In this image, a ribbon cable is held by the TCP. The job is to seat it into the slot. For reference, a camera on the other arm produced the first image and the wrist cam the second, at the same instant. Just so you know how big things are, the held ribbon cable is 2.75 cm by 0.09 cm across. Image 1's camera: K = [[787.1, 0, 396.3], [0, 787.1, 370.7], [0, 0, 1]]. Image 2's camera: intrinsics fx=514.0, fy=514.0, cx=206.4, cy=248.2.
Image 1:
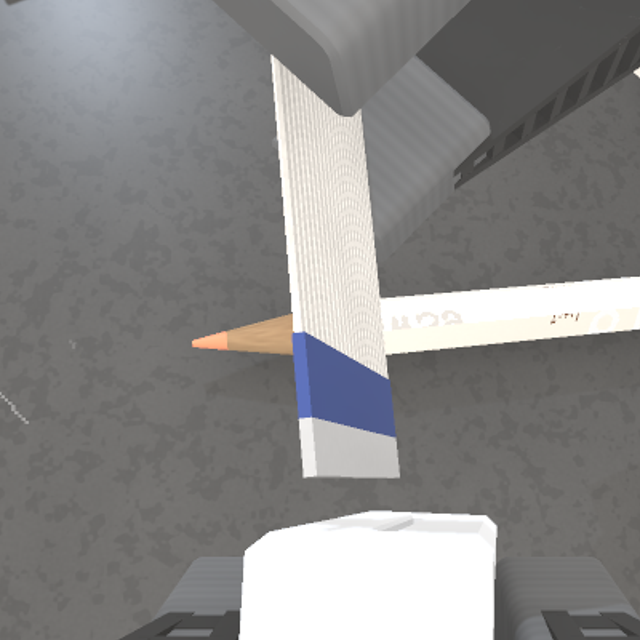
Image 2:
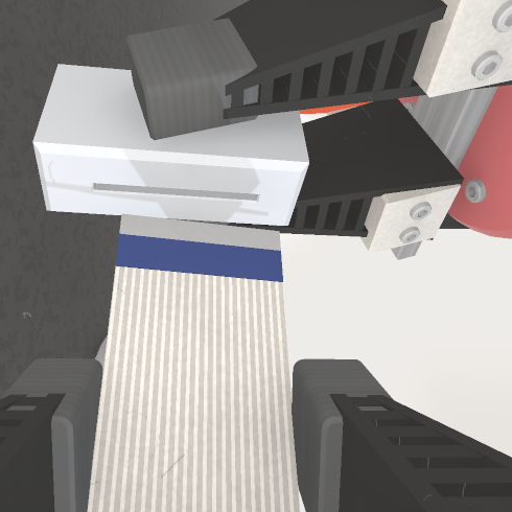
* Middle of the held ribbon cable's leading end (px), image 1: (361, 477)
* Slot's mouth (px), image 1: (405, 521)
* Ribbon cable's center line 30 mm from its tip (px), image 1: (329, 144)
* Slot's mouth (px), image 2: (176, 193)
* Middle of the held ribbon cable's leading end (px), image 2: (202, 224)
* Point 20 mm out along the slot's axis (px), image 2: (172, 289)
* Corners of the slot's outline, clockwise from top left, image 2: (93, 184), (258, 195), (256, 201), (93, 190)
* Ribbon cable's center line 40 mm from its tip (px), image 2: (197, 475)
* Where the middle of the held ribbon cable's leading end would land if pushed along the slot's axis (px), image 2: (202, 208)
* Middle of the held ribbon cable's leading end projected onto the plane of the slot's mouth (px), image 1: (359, 522)
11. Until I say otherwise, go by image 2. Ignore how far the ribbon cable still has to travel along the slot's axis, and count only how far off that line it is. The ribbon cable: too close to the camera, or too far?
Too far
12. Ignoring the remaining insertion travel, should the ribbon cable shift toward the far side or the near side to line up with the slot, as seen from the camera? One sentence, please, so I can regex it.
It should shift toward the near side.
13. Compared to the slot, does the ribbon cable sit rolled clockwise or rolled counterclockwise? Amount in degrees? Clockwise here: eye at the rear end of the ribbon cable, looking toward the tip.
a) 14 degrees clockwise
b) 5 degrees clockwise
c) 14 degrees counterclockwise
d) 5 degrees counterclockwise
b
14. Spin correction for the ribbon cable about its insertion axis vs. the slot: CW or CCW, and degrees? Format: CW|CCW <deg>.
CCW 5
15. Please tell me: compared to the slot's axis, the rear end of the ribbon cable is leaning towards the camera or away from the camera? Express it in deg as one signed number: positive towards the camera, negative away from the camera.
-8
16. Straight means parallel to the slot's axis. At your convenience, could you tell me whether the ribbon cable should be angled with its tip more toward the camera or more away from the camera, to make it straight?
Away
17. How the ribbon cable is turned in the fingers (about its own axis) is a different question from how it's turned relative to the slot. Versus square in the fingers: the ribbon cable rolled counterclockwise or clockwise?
Clockwise
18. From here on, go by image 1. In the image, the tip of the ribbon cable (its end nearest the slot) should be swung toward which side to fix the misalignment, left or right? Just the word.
left
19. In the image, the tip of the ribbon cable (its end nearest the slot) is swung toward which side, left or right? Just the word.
right
